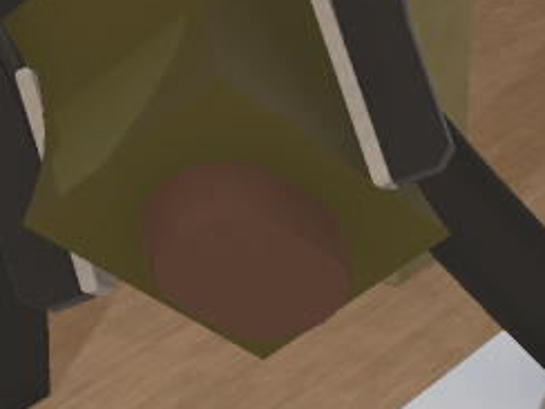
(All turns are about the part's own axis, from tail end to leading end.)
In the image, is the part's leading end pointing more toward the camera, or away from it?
toward
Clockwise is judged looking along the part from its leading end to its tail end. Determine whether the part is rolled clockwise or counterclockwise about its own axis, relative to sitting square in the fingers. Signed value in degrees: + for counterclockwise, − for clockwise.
21
